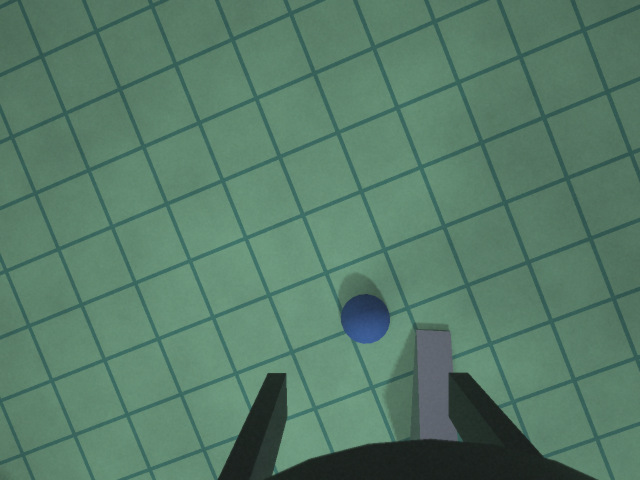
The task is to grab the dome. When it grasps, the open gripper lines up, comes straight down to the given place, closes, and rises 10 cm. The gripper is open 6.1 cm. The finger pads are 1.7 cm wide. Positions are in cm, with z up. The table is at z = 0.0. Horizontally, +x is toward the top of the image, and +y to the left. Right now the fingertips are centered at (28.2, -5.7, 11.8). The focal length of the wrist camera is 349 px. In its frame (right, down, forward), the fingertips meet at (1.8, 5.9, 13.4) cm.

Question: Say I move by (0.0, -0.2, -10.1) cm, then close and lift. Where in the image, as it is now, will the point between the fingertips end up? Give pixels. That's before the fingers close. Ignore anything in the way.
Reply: (356, 321)

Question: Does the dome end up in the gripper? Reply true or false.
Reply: false

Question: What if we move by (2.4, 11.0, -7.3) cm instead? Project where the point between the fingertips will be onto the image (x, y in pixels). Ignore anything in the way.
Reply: (174, 293)

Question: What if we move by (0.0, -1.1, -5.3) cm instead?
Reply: (379, 346)

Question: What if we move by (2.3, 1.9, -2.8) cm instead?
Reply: (319, 314)
